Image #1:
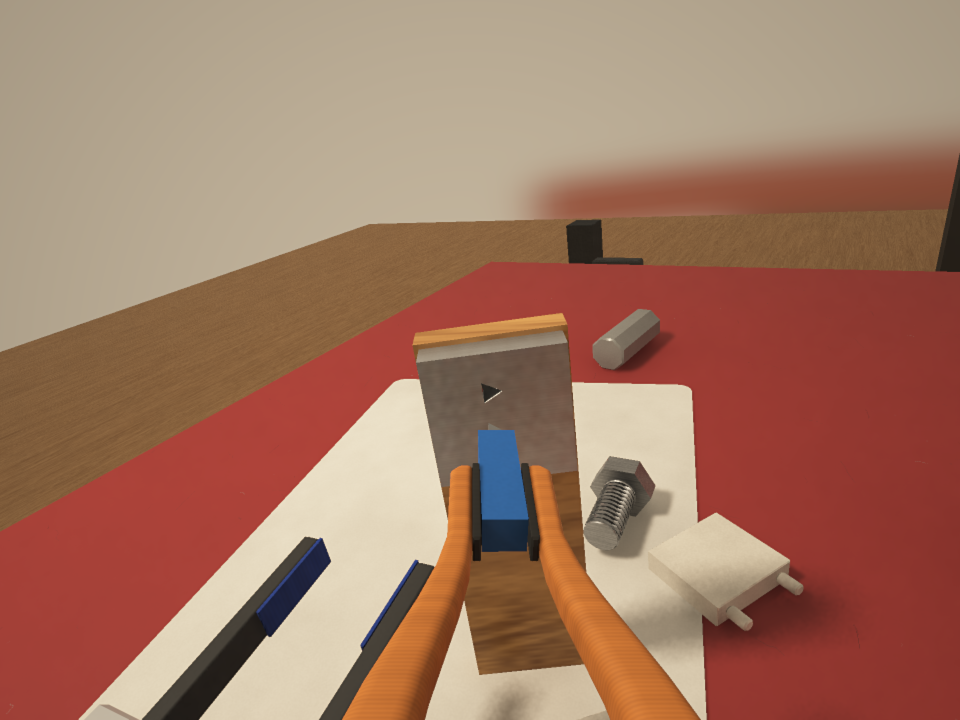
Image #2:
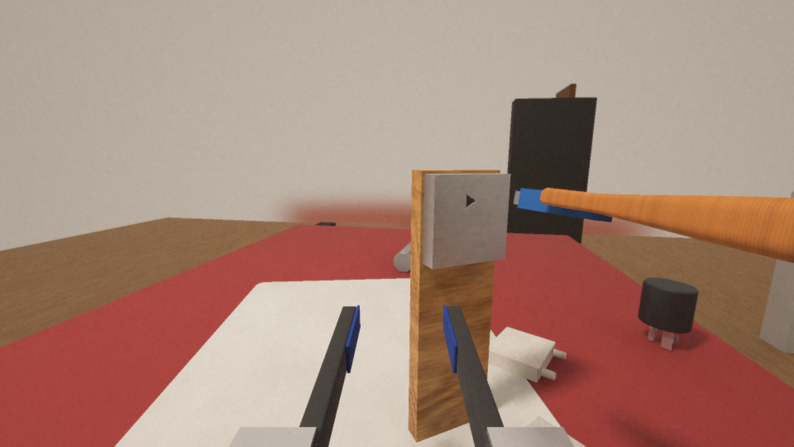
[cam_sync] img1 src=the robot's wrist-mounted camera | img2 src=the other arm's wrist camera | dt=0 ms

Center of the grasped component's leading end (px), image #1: (494, 432)
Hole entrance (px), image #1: (489, 392)
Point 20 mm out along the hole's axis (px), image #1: (492, 433)
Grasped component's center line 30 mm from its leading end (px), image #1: (503, 526)
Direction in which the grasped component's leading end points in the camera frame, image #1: [-0.01, -0.40, 0.92]
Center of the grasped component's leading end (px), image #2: (517, 197)
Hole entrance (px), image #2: (469, 201)
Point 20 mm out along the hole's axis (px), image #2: (502, 207)
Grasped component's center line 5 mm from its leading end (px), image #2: (527, 199)
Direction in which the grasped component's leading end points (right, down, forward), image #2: [-0.42, -0.16, 0.89]
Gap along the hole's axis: 26 mm
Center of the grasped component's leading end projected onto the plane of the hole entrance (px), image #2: (471, 191)
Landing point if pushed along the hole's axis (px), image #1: (490, 377)
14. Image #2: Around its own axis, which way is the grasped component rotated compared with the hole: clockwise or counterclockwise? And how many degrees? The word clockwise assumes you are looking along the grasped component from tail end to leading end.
Clockwise, 8°
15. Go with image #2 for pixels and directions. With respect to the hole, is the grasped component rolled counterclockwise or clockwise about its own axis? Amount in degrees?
Clockwise, 8°
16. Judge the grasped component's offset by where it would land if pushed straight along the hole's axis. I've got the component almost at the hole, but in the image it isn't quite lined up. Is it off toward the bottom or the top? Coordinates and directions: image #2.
top
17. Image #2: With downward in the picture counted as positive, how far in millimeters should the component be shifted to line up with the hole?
+4 mm
